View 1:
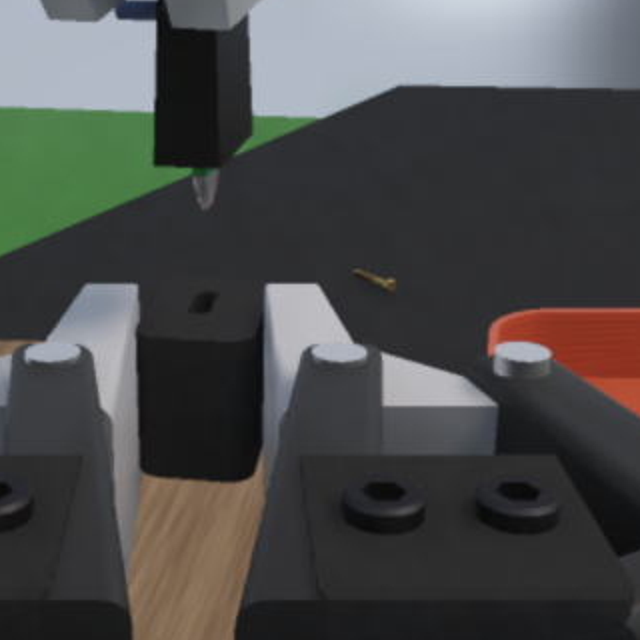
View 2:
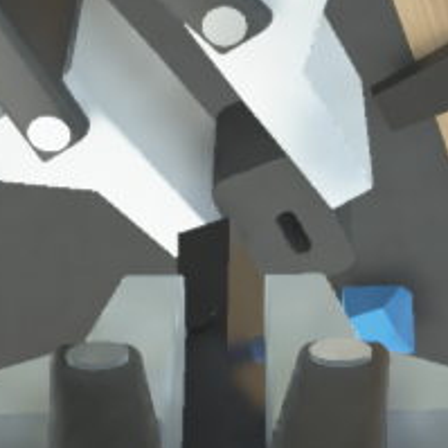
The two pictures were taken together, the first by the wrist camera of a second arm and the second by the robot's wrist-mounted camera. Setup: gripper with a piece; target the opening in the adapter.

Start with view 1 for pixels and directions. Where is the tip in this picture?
(206, 205)
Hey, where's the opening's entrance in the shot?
(202, 301)
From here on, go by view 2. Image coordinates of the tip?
(231, 244)
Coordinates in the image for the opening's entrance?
(294, 233)
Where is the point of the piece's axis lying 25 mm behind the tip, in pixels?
(227, 408)
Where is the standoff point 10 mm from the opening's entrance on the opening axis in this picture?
(296, 286)
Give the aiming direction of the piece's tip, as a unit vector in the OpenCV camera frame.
[0.01, -0.66, 0.75]
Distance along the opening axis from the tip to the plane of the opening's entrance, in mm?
14 mm
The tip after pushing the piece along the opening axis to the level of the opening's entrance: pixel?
(234, 169)
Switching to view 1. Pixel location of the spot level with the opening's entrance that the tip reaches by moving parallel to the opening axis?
(207, 343)
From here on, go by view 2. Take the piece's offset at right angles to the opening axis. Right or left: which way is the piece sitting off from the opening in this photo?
left
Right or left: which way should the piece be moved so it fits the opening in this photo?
right
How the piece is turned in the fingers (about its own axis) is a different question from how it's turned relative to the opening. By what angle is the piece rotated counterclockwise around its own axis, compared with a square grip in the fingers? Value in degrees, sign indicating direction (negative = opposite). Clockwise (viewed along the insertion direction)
21
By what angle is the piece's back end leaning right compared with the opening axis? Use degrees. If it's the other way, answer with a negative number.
0
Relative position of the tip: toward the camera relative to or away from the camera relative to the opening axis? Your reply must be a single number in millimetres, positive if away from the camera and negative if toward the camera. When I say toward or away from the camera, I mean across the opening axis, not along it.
-10
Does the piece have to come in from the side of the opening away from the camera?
No
